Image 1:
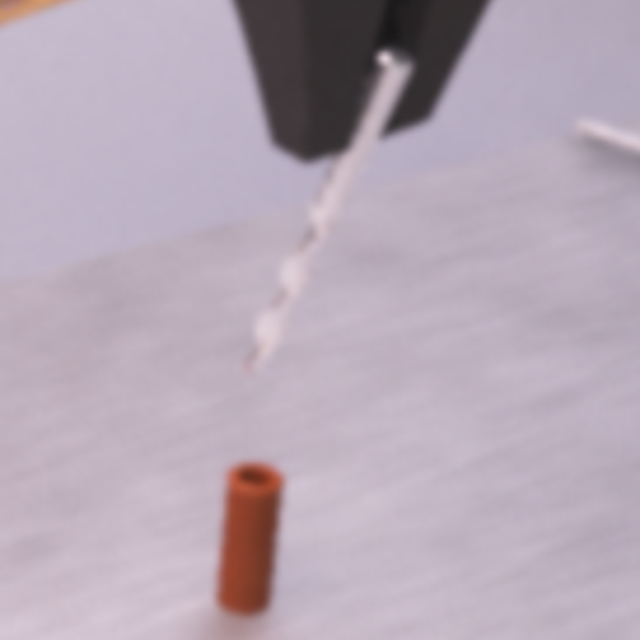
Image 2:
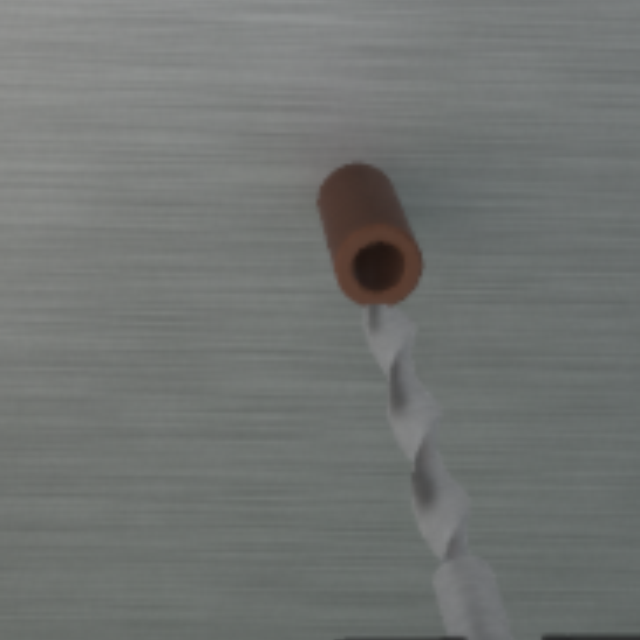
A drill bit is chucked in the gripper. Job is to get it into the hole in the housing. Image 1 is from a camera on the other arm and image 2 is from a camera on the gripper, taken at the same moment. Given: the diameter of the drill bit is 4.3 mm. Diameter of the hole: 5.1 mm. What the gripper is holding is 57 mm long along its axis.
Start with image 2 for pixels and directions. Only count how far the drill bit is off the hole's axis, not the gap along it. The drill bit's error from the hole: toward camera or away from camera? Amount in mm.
Toward camera, 2.1 mm.
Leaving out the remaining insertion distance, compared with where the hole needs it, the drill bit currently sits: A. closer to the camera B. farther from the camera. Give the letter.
A
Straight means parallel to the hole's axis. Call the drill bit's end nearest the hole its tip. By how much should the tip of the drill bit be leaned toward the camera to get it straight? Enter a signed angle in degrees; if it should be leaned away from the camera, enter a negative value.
-18°
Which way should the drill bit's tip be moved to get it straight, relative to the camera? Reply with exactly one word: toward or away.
away
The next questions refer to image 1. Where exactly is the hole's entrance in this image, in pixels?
(256, 475)
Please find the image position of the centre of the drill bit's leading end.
(251, 369)
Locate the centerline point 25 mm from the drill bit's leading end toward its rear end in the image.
(311, 241)
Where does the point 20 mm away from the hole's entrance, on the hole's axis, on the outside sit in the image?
(267, 360)
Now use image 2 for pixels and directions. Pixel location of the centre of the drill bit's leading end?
(386, 314)
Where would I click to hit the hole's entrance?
(379, 267)
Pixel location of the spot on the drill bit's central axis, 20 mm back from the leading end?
(431, 469)
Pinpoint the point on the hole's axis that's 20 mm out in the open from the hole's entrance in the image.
(404, 340)
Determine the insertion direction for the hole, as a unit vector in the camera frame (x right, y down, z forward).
[-0.05, -0.34, 0.94]
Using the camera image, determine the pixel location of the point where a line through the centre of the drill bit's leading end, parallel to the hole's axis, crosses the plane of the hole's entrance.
(365, 251)
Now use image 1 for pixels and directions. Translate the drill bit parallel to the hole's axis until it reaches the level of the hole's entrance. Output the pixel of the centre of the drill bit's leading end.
(241, 472)
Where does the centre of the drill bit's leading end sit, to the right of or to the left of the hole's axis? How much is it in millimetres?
2.2 mm left
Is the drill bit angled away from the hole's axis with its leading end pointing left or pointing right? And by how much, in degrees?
15° left
